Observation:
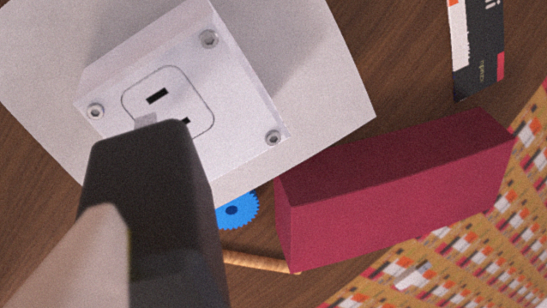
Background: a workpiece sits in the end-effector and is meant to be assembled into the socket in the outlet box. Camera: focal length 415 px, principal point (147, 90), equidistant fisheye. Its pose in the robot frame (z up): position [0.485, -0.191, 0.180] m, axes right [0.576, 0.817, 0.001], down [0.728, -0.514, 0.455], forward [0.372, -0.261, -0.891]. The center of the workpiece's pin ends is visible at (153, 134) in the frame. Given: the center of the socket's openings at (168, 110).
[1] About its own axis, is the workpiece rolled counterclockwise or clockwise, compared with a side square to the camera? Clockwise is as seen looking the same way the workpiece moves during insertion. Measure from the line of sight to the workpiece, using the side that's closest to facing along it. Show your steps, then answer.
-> Across its leading end, its midline runs from (143, 137) to (163, 130)
Square to the camera, that would run from (142, 134) to (164, 134)
So it's rolled about 20° counterclockwise
Final answer: Counterclockwise
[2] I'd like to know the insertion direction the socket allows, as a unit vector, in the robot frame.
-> [0.00, 0.00, -1.00]
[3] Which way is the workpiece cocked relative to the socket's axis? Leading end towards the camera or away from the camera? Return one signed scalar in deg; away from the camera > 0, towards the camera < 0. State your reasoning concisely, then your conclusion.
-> If it were straight, the workpiece would be seen about 33° from end-on
It's seen about 32° from end-on
Its rear end leans 33 - 32 = 1° towards the camera, so its leading end points away from the camera
Final answer: 1
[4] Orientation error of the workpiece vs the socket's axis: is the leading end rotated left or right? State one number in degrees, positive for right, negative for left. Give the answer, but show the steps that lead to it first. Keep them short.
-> Leading end at (153, 134)
50 mm back along its center line: (153, 266)
If it were straight, that would be at (156, 269)
The difference has a component of 3.1 px left
At about 5.03 px/mm, that's 3.1 / 5.03 = 0.6 mm
Its rear end leans asin(0.6 / 50) = 1° that way, so its leading end points right
Final answer: 1
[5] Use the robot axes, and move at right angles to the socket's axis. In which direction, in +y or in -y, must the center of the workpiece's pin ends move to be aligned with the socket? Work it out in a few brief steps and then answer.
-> Move right ≈ 5.0 mm, along [0.52, 0.85, 0.00]
Move away from the camera ≈ -1.9 mm, along [0.85, -0.52, 0.00]
y: 5.0 × 0.85 + -1.9 × -0.52 = 5.2 mm
Final answer: +y
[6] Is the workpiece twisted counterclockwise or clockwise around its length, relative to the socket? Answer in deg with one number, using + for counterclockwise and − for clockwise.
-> -14
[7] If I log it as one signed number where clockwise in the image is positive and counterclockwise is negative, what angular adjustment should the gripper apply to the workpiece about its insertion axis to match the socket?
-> -14°
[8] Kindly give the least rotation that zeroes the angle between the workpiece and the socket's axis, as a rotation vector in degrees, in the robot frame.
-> [0, 1, 0]
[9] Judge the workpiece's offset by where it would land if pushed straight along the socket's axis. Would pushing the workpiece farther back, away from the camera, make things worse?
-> Yes
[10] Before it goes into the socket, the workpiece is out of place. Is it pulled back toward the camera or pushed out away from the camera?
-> Pushed out
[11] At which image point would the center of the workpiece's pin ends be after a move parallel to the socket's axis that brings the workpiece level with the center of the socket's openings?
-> (153, 116)
